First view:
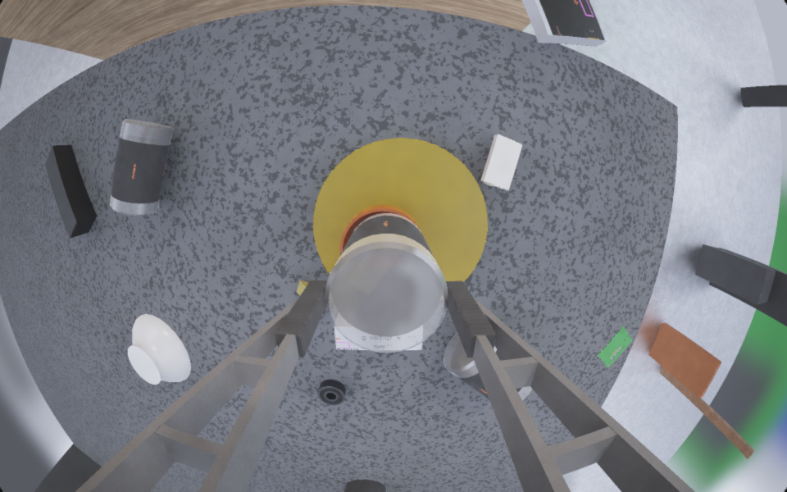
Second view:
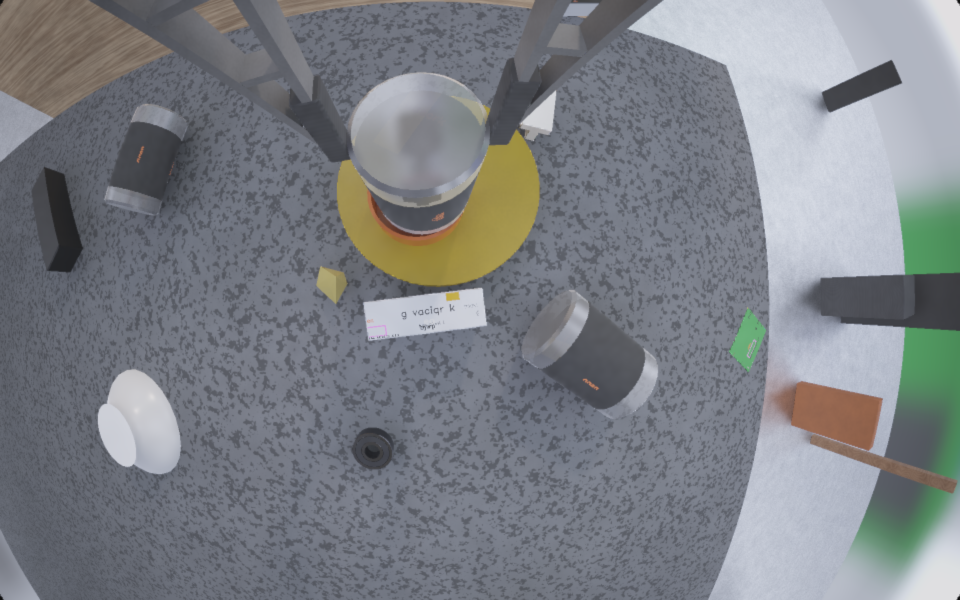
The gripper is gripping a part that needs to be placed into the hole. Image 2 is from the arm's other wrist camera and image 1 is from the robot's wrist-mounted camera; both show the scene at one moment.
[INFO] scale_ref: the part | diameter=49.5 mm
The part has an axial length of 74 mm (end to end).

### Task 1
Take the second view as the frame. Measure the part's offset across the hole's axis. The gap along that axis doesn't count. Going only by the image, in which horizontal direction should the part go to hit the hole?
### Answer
Leftward
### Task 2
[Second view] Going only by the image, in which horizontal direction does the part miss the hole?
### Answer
Rightward
